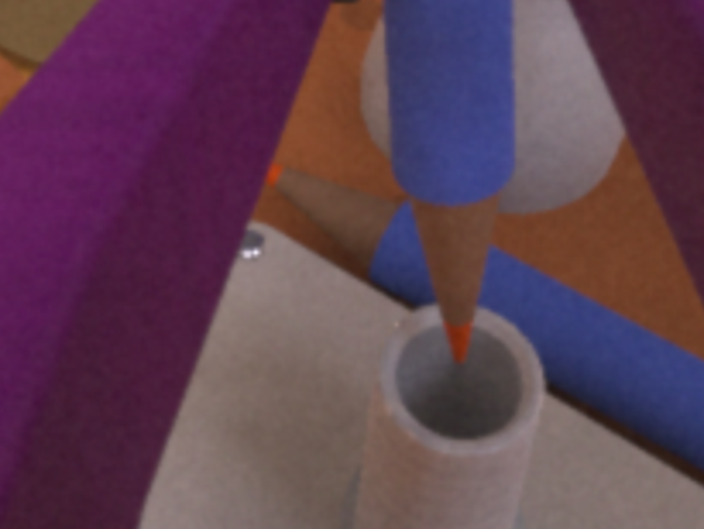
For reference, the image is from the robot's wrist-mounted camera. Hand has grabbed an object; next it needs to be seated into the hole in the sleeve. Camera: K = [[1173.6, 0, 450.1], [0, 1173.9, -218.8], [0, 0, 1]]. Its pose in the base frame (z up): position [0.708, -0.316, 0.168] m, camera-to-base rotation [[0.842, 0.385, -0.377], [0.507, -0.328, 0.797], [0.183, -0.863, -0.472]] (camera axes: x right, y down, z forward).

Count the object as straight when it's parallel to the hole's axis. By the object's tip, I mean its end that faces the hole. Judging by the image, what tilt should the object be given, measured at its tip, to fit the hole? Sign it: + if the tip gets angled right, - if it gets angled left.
-9°
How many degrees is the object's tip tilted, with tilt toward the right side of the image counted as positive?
9°
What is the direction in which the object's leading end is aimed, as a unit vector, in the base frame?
[0.24, 0.00, -0.97]
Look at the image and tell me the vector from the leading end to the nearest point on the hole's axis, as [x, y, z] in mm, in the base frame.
[1.0, -1.4, 0.1]
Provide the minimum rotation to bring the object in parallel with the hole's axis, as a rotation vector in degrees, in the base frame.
[0, 10, 0]
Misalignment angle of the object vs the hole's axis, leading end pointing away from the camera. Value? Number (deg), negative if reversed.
-3
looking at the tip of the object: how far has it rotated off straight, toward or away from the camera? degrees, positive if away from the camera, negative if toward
-3°
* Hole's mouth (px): (460, 372)
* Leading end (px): (459, 358)
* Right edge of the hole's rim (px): (524, 387)
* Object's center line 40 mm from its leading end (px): (450, 83)
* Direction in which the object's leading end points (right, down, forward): [0.03, 0.93, 0.37]
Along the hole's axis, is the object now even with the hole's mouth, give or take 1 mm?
Yes
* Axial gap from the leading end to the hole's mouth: 0.3 mm
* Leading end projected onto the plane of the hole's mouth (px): (459, 359)
